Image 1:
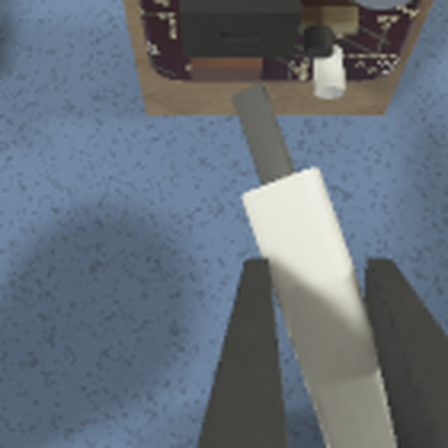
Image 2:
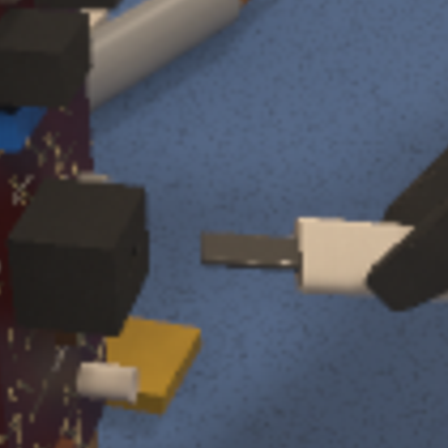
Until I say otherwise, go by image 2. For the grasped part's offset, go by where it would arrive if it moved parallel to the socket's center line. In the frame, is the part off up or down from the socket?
up
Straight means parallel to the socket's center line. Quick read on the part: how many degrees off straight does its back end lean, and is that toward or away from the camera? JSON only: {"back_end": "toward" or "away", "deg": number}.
{"back_end": "away", "deg": 21}
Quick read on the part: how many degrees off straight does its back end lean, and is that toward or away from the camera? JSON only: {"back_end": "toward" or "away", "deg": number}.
{"back_end": "away", "deg": 21}
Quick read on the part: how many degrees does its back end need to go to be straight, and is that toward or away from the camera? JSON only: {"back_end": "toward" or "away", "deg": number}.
{"back_end": "toward", "deg": 21}
